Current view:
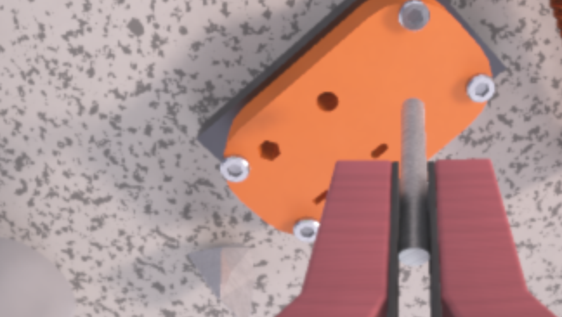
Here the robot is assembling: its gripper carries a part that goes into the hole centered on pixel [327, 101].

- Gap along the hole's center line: 13.1 mm
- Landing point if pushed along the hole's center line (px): (400, 80)

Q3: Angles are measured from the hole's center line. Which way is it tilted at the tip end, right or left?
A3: right

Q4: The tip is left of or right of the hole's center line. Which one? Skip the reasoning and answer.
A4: Right

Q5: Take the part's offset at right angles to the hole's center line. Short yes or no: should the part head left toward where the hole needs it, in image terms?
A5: Yes

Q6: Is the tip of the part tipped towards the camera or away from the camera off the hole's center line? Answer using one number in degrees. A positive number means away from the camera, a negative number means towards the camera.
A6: -12.3

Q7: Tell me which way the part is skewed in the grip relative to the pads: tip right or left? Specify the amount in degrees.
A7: 0.0°
